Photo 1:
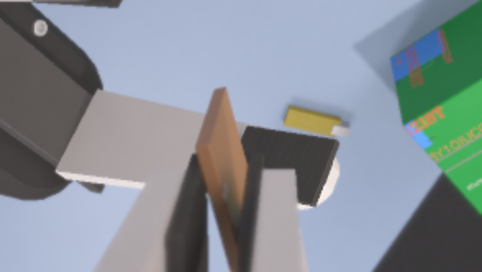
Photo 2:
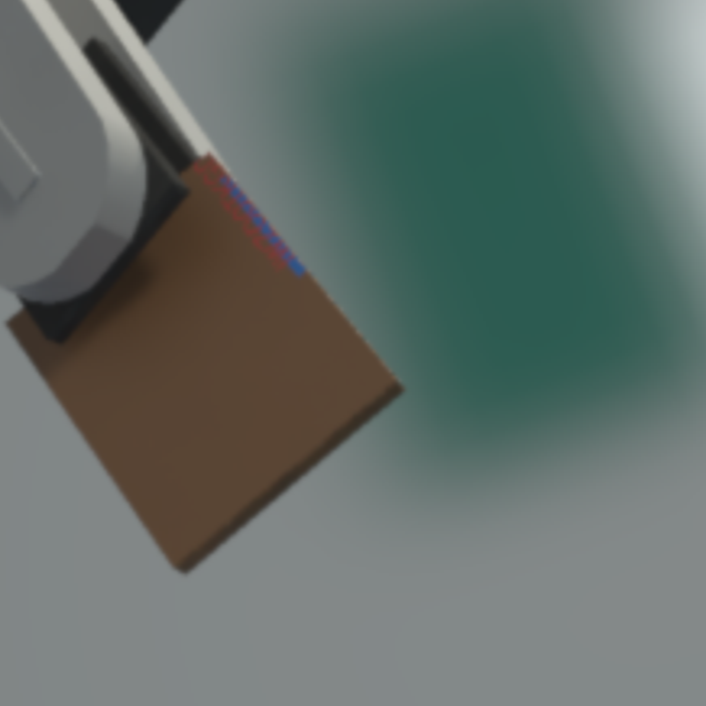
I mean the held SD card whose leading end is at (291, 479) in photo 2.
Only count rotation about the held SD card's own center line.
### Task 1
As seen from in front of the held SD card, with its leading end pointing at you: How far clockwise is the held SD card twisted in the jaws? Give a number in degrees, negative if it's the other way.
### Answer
14

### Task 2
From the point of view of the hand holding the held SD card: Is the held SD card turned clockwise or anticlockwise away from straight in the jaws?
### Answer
Anticlockwise

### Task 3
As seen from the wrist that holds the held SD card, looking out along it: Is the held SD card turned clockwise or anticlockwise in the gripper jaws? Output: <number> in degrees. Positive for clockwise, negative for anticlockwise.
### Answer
-14
